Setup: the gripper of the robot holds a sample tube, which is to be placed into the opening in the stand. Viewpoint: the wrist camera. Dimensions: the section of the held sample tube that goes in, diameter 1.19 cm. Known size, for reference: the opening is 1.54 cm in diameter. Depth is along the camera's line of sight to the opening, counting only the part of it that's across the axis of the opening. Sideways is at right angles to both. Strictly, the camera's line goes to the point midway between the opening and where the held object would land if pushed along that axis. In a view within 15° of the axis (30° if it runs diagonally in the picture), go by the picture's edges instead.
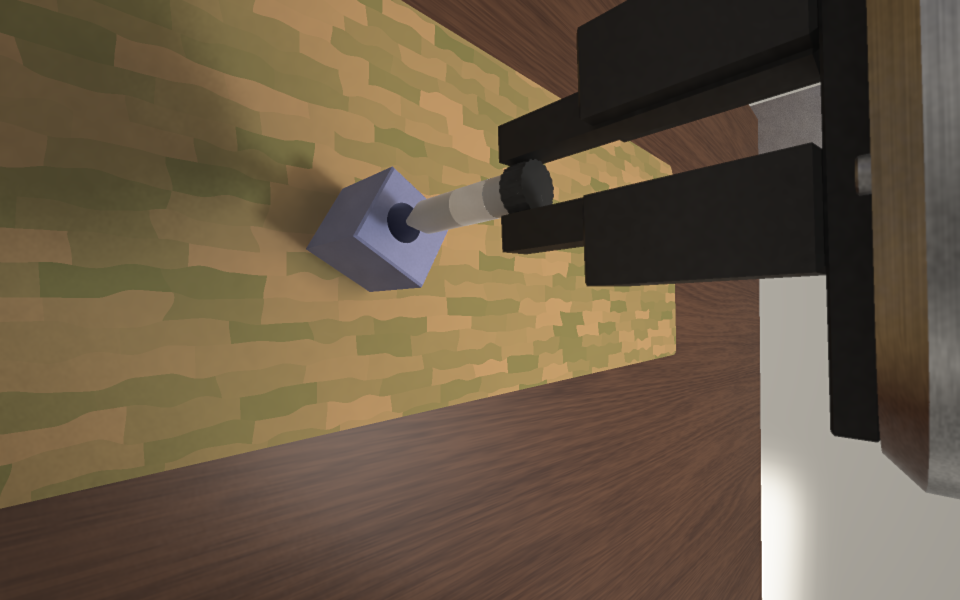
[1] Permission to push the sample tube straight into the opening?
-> Yes. It's lined up and straight, so slide it straight in.
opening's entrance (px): (404, 223)
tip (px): (409, 221)
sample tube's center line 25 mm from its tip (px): (454, 209)
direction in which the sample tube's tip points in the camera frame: [-0.72, 0.02, 0.70]
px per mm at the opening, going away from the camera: 2.1
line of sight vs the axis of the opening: 37 degrees
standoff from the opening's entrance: 4.5 mm
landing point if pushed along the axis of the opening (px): (402, 223)
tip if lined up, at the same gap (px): (411, 221)
